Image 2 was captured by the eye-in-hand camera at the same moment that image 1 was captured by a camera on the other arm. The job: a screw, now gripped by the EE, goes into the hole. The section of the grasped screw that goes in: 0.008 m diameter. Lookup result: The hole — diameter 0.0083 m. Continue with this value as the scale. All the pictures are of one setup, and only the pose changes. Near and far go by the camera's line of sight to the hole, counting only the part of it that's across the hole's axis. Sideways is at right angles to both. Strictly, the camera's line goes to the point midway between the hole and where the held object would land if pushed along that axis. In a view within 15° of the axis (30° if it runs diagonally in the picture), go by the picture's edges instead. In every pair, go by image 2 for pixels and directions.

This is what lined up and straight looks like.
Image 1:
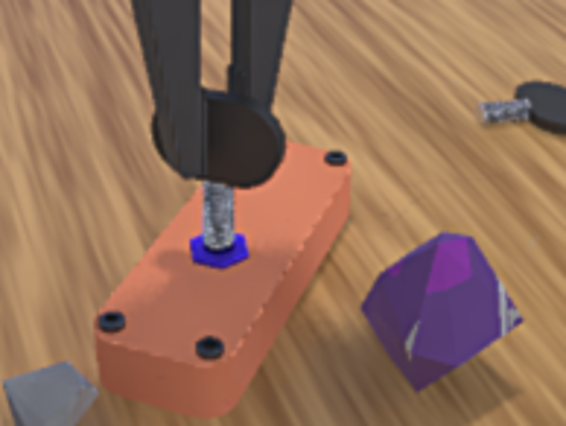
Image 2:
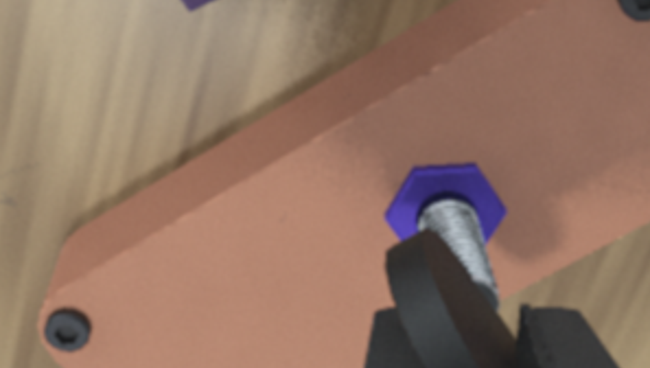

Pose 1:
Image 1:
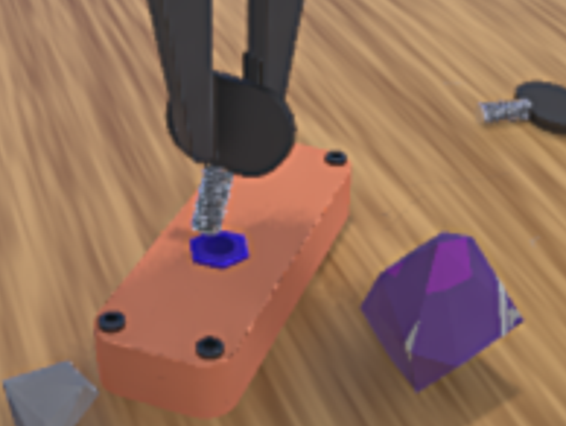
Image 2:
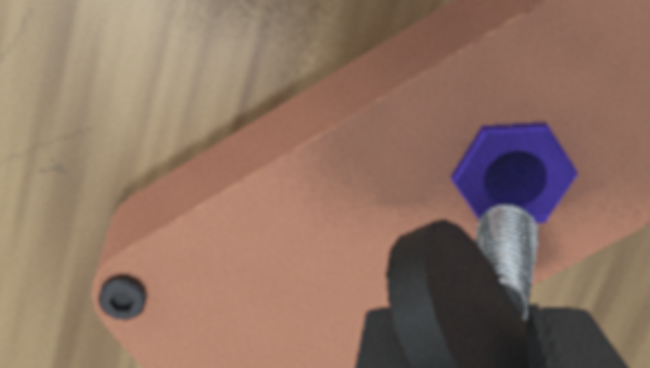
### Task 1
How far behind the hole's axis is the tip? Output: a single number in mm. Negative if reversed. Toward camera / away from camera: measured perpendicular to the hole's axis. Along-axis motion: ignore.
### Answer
6.4
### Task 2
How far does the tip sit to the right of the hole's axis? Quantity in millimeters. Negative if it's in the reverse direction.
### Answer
-3.2
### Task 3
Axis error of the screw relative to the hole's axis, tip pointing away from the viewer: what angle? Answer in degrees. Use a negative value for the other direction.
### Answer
6.0
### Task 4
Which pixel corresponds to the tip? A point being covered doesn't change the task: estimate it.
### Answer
x=507, y=230
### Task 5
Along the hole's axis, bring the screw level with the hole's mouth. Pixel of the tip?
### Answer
x=506, y=226
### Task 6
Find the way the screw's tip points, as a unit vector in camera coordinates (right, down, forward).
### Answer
[0.26, -0.39, 0.88]
